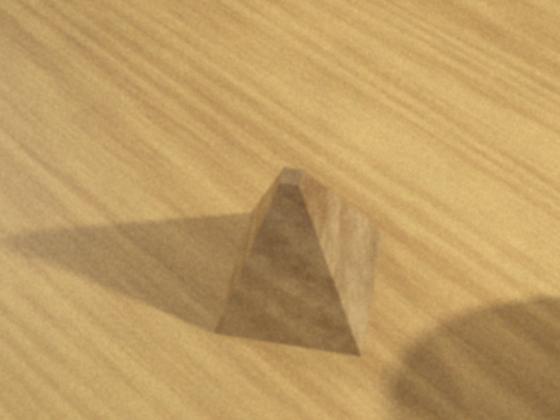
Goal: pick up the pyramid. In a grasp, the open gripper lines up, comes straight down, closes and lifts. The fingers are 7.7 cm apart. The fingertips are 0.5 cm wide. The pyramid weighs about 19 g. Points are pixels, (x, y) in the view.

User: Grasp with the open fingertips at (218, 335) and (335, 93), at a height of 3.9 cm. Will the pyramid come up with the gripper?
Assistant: Yes
